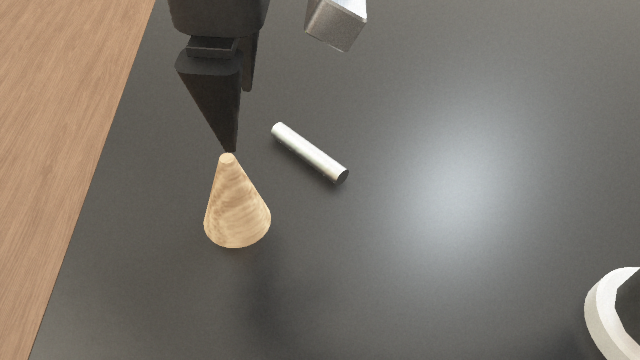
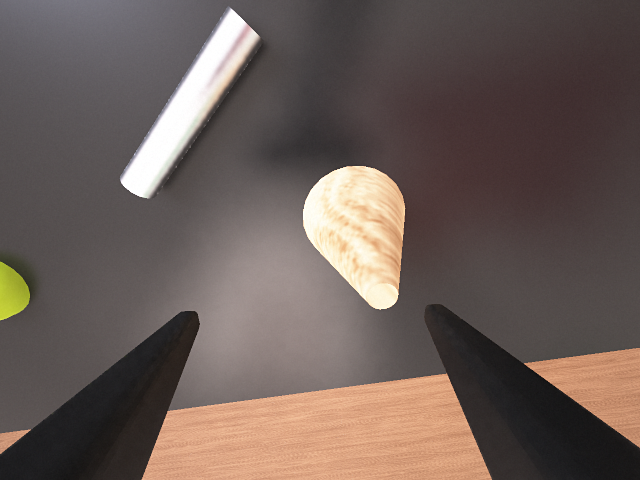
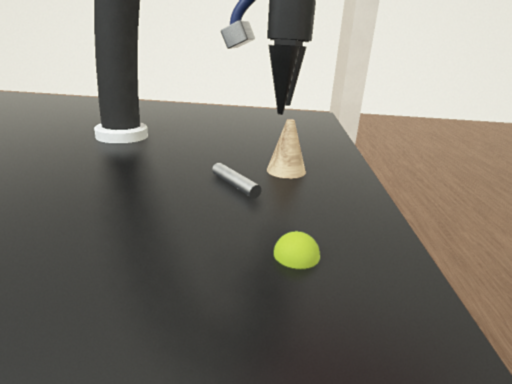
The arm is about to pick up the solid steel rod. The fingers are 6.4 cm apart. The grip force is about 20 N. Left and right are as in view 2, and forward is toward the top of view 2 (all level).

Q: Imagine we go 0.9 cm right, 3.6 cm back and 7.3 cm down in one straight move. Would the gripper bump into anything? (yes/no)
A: no
